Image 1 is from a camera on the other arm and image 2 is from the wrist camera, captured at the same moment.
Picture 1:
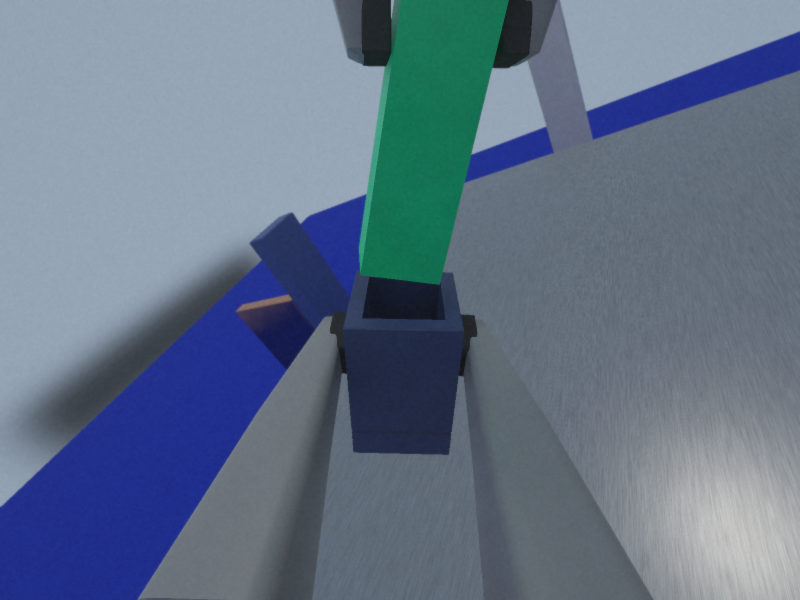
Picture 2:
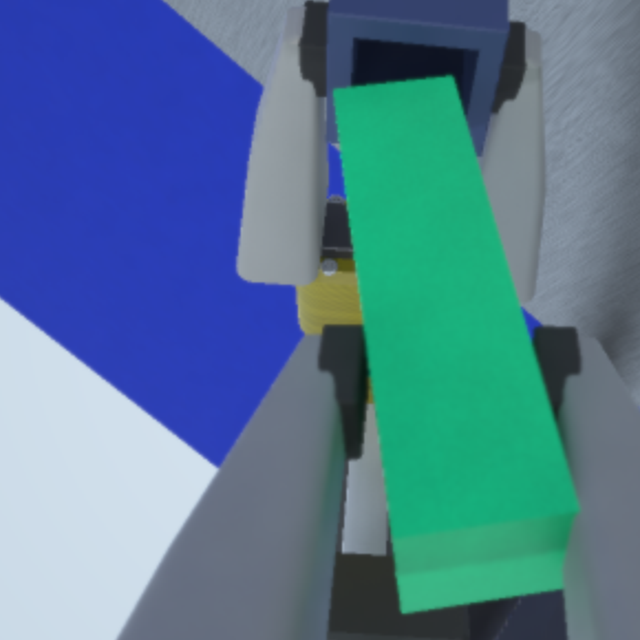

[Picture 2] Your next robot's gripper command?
Swing the gripped peg's rear end 10° left and 7° to the far side, pivoting on its leading end. Twist it 7° clockwise, as seen from its rear end. Shift the gripped peg 2 mm right. Then guide it straight in.
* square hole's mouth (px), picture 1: (404,296)
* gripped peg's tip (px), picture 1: (396,265)
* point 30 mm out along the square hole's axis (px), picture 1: (405,205)
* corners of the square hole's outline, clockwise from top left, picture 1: (369,277), (440,278), (445,320), (362,318)
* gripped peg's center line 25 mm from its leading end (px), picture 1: (412,180)
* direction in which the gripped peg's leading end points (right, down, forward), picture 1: [-0.18, 0.89, 0.42]
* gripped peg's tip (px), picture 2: (396,130)
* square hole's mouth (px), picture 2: (411,91)
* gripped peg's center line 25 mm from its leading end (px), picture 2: (414,218)
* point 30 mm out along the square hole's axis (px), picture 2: (404,204)
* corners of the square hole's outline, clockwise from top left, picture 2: (352,37), (479,50), (462,140), (349,129)
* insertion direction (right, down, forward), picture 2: [0.03, -0.82, 0.58]
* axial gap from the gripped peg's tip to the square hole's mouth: 11 mm
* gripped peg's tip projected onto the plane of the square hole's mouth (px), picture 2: (398,91)
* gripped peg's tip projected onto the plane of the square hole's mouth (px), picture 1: (396,296)

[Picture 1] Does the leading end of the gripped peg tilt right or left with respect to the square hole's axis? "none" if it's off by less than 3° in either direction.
left

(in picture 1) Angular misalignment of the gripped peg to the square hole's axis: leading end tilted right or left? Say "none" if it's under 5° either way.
left
